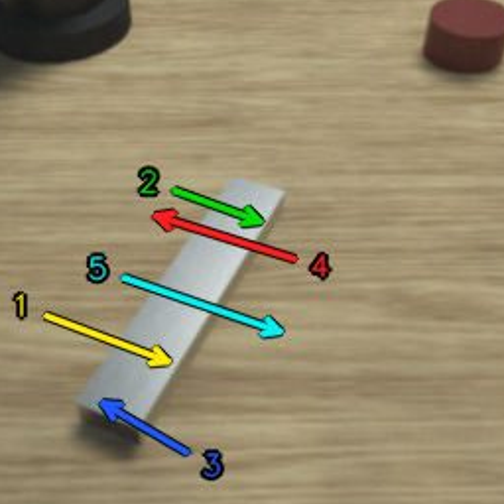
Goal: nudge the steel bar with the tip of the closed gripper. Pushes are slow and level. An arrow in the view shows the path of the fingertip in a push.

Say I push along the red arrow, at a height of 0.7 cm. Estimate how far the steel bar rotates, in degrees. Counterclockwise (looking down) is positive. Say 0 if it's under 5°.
39
